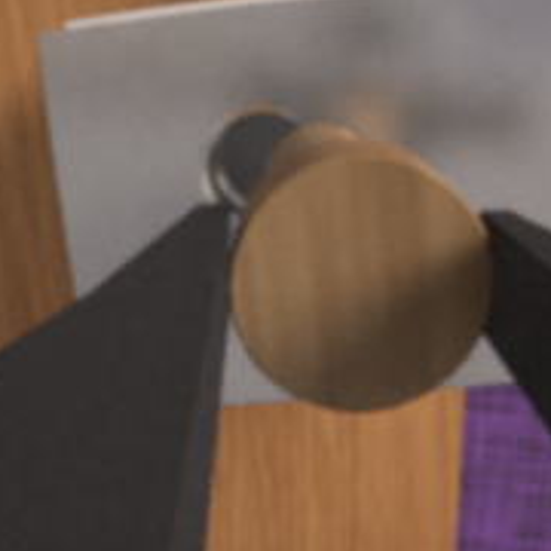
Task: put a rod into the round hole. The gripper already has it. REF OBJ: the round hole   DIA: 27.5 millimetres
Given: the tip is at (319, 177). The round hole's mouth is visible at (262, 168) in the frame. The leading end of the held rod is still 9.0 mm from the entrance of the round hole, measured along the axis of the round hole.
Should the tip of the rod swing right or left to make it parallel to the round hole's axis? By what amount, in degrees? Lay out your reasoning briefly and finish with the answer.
Tip at (319, 177)
50 mm back along its center line: (336, 220)
If it were straight, that would be at (307, 219)
The difference has a component of 29.6 px right
At about 5.53 px/mm, that's 29.6 / 5.53 = 5.4 mm
Its rear end leans asin(5.4 / 50) = 6° that way, so its tip points left
Final answer: Right, 6°
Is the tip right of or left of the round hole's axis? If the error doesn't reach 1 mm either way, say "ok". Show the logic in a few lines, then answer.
Tip at (319, 177), round hole at (262, 168)
Gap along the axis ≈ 9.0 mm
Pushed straight in, it lands at (321, 171)
Its miss has a component of 59.6 px right
Scale that way ≈ 4.1 px/mm
Offset = 59.6 / 4.1 = 14.5 mm
Final answer: Right
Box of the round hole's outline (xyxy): [206, 112, 318, 223]
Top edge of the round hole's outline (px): (262, 112)
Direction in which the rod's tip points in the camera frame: [-0.01, -0.24, 0.97]
